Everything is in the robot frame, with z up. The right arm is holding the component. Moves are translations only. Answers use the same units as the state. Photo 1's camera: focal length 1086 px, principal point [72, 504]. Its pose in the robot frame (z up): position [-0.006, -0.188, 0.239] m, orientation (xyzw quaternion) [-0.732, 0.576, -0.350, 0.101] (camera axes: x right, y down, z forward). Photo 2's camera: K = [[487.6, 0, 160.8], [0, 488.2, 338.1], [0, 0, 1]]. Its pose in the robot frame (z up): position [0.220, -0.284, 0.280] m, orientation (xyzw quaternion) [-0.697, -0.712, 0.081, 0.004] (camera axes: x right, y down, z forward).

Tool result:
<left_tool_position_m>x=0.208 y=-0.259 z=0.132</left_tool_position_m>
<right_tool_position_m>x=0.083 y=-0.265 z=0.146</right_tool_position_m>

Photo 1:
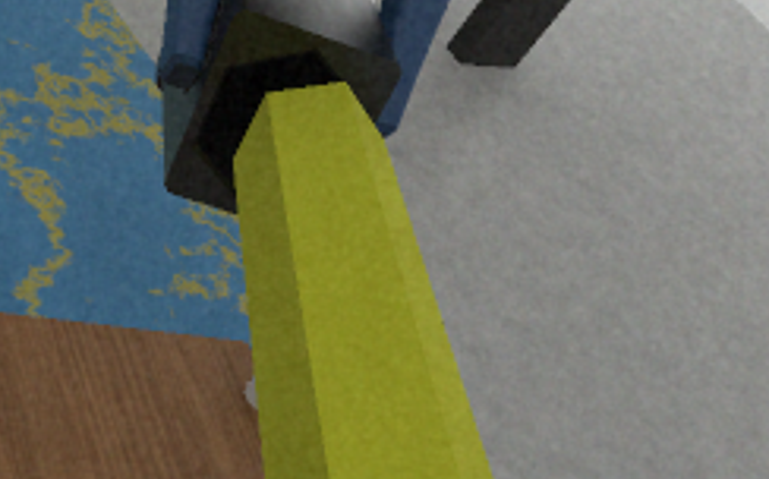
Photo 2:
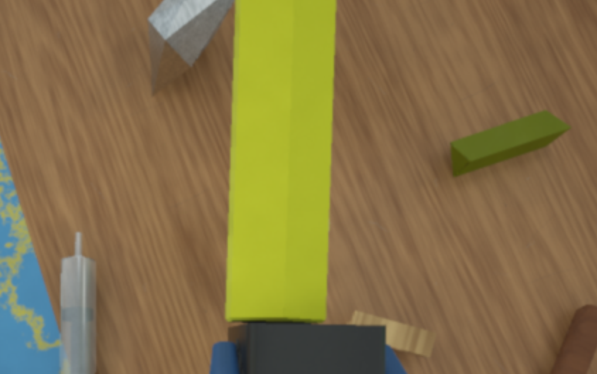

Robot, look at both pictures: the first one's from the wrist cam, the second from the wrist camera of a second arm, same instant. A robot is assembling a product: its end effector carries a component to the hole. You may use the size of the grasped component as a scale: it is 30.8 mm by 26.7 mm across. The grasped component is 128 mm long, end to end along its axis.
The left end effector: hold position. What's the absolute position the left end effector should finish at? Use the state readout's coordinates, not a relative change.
x=0.208 y=-0.259 z=0.132
